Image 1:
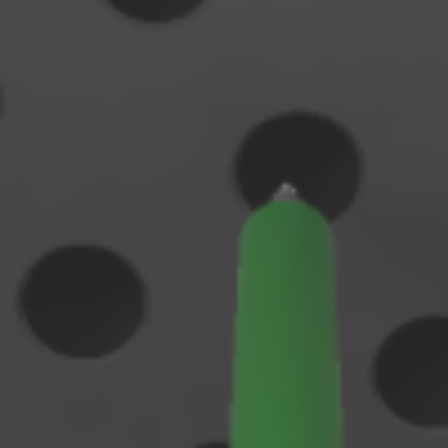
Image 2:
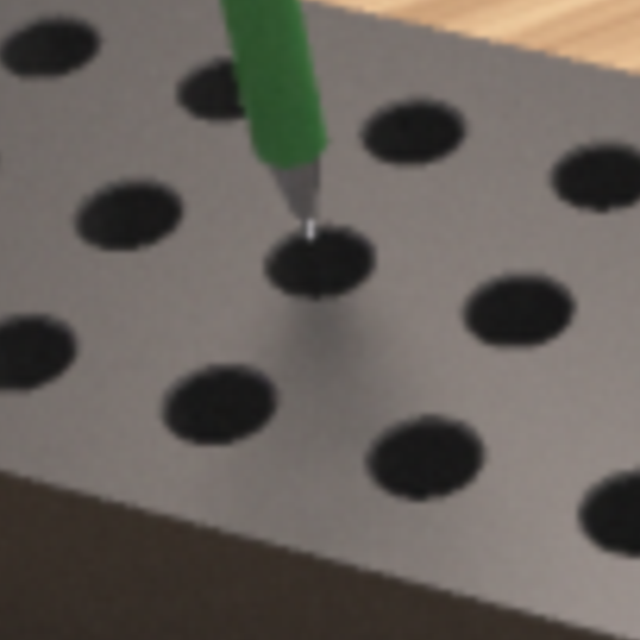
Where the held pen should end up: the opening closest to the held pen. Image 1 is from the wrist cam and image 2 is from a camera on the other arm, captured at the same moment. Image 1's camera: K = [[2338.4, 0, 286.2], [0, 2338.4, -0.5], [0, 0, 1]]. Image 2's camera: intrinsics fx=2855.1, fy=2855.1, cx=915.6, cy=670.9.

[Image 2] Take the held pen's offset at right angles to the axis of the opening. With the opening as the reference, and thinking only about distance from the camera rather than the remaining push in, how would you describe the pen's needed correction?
Closer to the camera

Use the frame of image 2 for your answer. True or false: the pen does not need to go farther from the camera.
True

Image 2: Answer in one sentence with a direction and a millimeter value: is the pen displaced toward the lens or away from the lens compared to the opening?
It is displaced 0.9 mm away from the lens.
